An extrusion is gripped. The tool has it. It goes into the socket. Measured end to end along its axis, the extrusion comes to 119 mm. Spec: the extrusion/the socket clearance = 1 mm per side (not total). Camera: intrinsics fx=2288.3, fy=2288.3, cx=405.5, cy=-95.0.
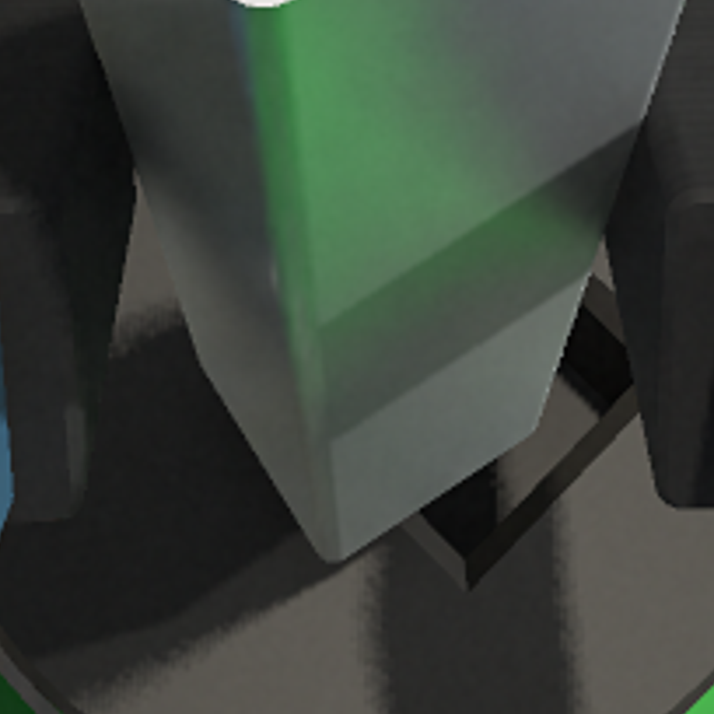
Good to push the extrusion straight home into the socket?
No. Swing the extrusion's upper end 3° right, pivoting on its lower end. Turn it 12° counterclockwise, as seen from its upper end. Move the extrusion 8.1 mm right and 3.6 mm toward the top of the picture. Then guide it straight in.
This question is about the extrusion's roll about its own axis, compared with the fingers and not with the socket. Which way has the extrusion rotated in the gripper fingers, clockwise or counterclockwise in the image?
Counterclockwise
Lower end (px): (367, 387)
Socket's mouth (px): (464, 361)
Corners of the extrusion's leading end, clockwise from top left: (191, 350), (404, 215), (545, 425), (327, 570)
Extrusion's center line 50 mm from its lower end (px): (364, 214)
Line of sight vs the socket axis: 14°
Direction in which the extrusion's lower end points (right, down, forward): [-0.01, 0.39, 0.92]
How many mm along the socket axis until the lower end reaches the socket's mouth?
Hard to tell when looking along the axis: probably 0 to 11 mm. A side view would settle it.
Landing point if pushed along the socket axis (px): (364, 404)
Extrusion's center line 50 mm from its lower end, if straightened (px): (404, 204)
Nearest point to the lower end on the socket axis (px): (470, 343)
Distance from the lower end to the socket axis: 8.9 mm
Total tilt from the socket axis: 3°
